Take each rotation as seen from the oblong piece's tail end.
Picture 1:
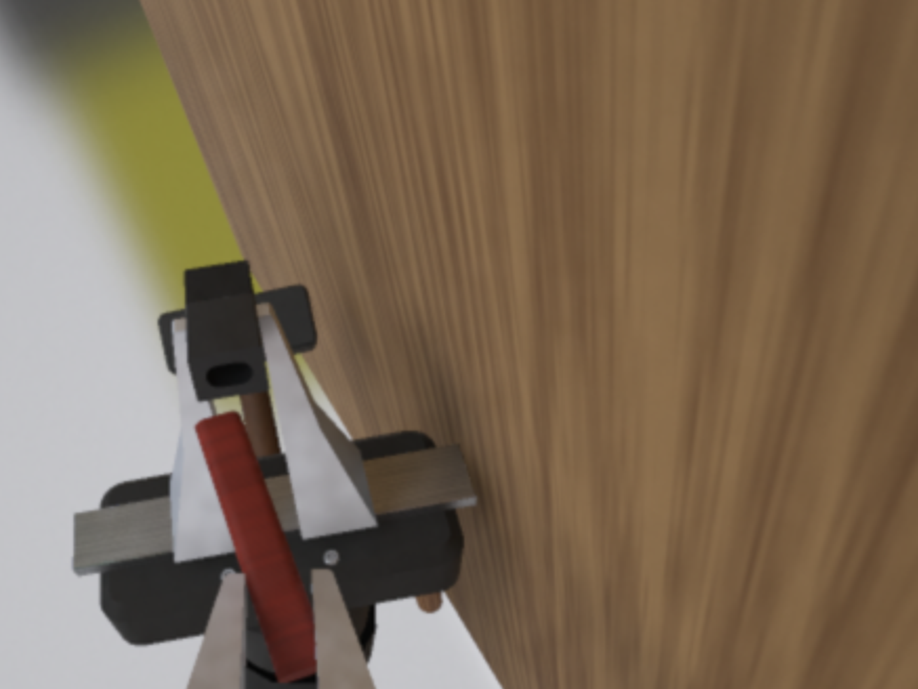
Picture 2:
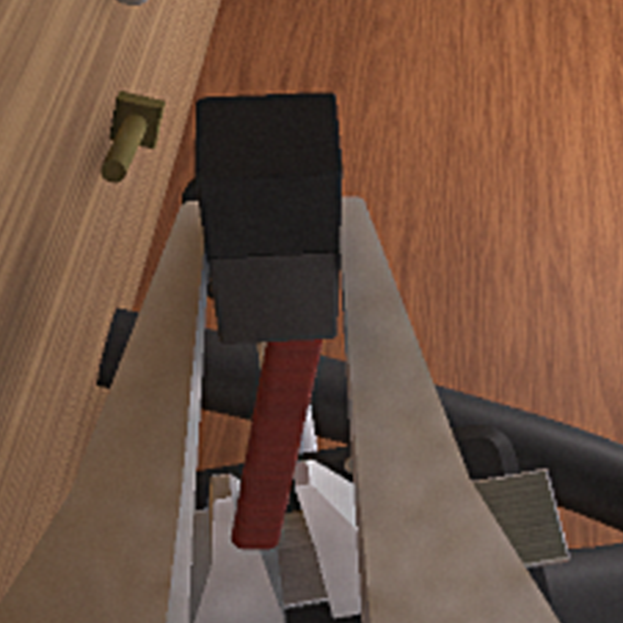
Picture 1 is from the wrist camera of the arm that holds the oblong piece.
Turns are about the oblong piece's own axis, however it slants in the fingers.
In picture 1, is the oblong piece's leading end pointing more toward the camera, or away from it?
Away
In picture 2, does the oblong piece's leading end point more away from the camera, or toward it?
Toward
